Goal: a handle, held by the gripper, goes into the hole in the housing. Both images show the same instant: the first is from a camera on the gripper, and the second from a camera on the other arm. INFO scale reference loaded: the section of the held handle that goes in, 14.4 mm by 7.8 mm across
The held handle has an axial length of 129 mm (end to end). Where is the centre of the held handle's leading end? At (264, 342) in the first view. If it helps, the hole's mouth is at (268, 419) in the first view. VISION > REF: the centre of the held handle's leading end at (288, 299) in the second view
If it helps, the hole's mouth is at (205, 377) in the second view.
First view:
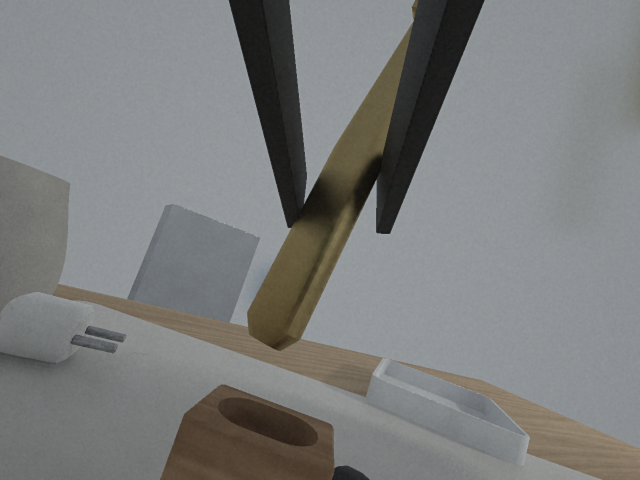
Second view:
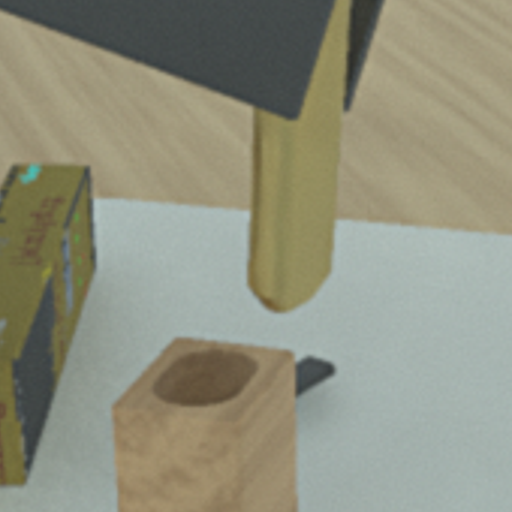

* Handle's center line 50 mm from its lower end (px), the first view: (355, 160)
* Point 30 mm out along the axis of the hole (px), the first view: (318, 266)
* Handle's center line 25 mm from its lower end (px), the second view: (296, 145)
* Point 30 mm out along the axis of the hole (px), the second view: (197, 181)
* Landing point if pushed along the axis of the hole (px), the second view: (290, 366)
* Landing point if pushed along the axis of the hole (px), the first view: (248, 390)

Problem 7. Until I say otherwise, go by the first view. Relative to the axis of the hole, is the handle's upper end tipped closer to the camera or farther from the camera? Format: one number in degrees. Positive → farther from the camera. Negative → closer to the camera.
5.5

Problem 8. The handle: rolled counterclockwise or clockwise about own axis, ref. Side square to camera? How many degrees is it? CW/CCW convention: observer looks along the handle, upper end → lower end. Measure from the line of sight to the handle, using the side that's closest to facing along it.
Clockwise, 29.7°

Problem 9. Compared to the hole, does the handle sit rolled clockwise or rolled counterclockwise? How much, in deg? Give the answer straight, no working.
Clockwise, 22.9°

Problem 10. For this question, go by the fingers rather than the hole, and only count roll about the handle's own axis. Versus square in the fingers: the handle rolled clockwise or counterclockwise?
Clockwise

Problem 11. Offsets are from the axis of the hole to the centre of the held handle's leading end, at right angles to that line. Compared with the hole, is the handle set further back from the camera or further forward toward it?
Further back

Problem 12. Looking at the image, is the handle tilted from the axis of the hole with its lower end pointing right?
No

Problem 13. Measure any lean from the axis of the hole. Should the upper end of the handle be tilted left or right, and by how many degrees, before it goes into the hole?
Left, 8.0 degrees
